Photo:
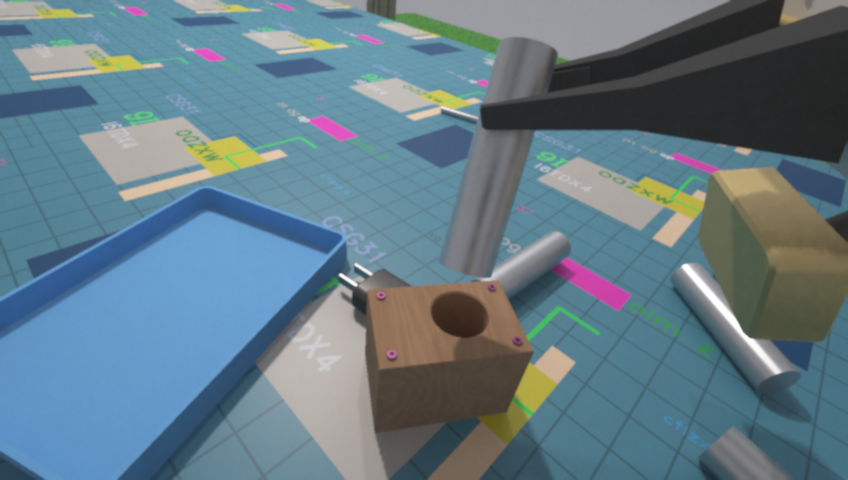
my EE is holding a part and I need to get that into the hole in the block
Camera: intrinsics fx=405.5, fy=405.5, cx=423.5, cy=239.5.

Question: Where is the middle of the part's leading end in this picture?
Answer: (464, 268)
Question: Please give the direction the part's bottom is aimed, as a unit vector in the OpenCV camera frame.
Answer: [-0.26, 0.95, 0.15]
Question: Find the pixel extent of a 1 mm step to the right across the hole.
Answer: 2.3
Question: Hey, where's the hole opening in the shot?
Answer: (460, 313)
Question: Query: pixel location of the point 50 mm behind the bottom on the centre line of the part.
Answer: (501, 141)
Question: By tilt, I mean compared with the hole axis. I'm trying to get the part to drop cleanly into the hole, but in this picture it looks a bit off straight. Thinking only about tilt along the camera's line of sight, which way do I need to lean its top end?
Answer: Toward the camera
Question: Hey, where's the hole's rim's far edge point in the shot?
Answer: (465, 293)
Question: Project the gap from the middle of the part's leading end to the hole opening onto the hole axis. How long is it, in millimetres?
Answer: 28.4 mm
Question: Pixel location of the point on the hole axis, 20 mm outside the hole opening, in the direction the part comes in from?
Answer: (468, 280)
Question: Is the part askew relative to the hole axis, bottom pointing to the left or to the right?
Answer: Left
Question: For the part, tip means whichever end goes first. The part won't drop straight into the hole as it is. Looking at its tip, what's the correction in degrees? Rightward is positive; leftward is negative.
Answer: +3°
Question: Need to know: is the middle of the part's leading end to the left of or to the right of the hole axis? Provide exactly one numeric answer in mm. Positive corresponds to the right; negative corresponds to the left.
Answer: -2.5
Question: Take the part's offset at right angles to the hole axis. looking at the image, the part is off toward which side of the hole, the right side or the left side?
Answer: the left side
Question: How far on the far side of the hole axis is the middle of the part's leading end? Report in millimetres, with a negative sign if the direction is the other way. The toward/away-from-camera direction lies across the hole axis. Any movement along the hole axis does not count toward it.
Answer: -3.2
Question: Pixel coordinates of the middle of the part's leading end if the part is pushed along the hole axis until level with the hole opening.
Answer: (453, 316)
